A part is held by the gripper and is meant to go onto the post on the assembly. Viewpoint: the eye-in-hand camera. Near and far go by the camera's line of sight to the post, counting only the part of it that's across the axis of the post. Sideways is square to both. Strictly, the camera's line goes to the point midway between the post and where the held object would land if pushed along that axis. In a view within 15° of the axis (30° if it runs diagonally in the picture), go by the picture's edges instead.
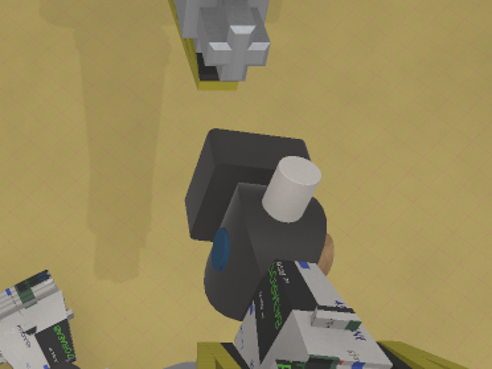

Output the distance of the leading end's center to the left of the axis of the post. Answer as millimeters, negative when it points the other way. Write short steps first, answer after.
Leading end at (242, 172), post at (238, 57)
Gap along the axis ≈ 54.1 mm
Pushed straight on, it lands at (210, 51)
Its miss has a component of 25.0 px left
Scale that way ≈ 3.71 px/mm
Offset = 25.0 / 3.71 = 6.7 mm
=> 6.7
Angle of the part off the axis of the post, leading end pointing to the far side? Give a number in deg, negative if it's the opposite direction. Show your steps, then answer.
If it were straight, the part would be seen about 40° from end-on
It's seen about 41° from end-on
Its rear end leans 41 - 40 = 1° to the far side, so its leading end points to the near side
=> -1
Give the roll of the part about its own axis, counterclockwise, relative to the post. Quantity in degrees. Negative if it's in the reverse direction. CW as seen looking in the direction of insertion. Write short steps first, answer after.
Across its leading end, its midline runs from (195, 166) to (288, 178)
Matched to the post, that would run from (194, 172) to (290, 172)
So it's rolled about 8° clockwise
=> -8
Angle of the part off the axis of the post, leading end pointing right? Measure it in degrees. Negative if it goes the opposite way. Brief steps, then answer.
Leading end at (242, 172)
50 mm back along its center line: (283, 345)
If it were straight, that would be at (286, 342)
The difference has a component of 4.6 px left
At about 5.57 px/mm, that's 4.6 / 5.57 = 0.8 mm
Its rear end leans asin(0.8 / 50) = 1° that way, so its leading end points right
=> 1
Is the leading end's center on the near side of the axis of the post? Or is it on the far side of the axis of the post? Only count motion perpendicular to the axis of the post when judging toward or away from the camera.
near side
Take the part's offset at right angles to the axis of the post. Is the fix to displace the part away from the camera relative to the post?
Yes
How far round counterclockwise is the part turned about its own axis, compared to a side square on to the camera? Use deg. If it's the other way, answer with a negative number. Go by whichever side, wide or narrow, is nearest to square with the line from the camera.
-28
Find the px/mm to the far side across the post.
3.1
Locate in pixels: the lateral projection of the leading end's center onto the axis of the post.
(275, 178)
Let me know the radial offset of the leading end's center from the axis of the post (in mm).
8.2 mm
